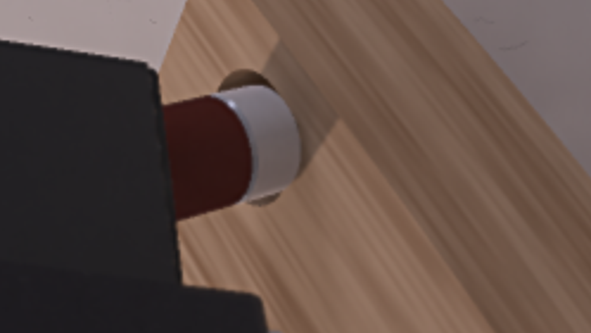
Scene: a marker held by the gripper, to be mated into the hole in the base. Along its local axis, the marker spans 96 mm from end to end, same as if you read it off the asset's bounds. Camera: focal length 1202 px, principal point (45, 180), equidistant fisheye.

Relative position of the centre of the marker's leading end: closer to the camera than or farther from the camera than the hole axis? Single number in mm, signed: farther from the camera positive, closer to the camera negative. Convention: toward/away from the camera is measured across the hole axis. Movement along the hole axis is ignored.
-5.5

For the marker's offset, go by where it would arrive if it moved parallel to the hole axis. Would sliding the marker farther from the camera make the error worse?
No

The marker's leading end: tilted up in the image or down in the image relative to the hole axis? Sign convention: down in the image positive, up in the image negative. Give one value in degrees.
-4

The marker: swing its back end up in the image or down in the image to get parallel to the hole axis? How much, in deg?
4° up

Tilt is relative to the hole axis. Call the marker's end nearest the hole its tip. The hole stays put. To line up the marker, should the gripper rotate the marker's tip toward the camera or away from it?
Rotate the tip 4° toward the camera.
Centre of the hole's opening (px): (250, 137)
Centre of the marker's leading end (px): (268, 138)
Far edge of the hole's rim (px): (212, 144)
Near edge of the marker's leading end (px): (299, 132)
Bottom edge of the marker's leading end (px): (278, 184)
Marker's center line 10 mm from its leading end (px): (213, 152)
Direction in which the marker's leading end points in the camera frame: [0.85, -0.21, 0.49]

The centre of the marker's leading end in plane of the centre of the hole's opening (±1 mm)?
Yes
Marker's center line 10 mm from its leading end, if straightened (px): (209, 147)
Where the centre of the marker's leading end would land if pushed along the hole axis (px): (272, 137)
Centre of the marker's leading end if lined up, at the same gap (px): (245, 138)
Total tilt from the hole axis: 5°
